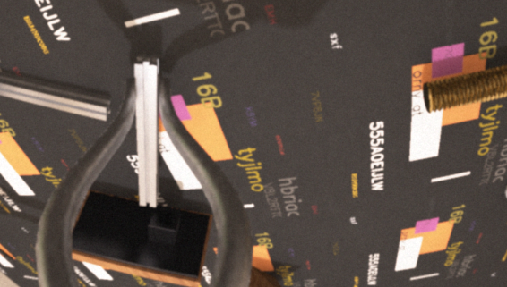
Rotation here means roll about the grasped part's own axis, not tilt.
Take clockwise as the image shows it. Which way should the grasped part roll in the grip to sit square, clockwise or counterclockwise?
counterclockwise

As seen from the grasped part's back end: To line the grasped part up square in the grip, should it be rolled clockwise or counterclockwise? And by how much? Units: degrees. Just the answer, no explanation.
counterclockwise, 9°

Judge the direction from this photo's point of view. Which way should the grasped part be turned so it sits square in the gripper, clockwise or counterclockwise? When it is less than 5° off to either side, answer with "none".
counterclockwise
